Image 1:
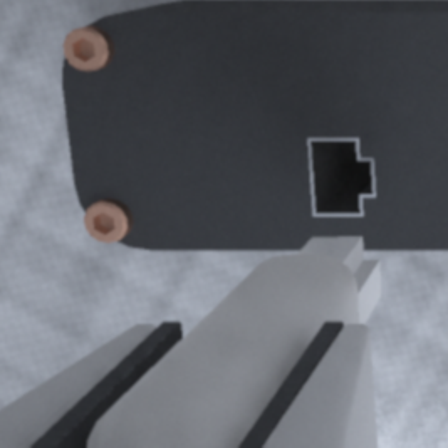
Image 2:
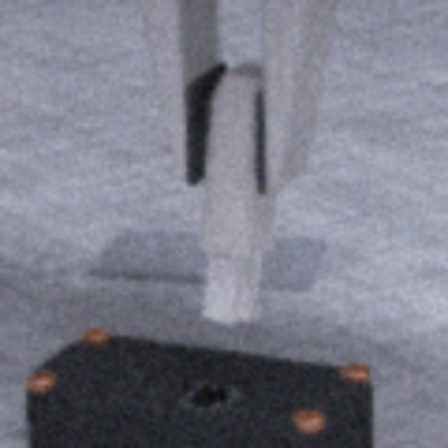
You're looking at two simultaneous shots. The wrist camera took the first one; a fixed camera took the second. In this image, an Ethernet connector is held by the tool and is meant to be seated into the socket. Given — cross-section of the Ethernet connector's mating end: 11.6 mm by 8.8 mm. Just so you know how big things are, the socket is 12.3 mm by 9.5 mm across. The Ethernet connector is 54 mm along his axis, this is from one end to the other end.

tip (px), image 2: (228, 314)
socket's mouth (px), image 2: (207, 396)
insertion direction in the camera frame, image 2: [0.00, 0.96, 0.27]
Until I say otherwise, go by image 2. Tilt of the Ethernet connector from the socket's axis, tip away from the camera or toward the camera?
toward
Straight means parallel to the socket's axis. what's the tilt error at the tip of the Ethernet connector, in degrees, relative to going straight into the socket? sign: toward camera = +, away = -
+2°
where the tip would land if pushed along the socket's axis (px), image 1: (387, 216)
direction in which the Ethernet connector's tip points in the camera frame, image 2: [-0.10, 0.97, 0.22]
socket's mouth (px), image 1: (335, 177)
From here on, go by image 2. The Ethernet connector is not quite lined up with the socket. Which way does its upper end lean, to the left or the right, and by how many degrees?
To the right, 6°
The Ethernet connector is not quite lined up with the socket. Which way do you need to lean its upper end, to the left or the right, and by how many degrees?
To the left, 6°
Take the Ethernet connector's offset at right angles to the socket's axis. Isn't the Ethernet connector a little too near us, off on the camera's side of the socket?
Yes
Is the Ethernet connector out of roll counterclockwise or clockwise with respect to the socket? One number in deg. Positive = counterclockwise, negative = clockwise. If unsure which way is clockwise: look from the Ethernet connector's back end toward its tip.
0
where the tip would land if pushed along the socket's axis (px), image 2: (229, 412)
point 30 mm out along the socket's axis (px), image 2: (205, 266)
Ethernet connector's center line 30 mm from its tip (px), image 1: (257, 390)
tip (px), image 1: (339, 278)
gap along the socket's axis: 22 mm
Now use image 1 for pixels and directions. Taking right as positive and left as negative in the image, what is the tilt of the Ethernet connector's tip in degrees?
-4°
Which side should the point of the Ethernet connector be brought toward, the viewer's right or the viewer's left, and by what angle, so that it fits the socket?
The viewer's right, 4°
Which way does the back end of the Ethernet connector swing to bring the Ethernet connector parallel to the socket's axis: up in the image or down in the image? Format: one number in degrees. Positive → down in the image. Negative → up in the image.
5
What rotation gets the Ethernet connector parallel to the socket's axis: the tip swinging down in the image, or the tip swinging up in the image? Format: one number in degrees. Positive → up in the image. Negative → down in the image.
5
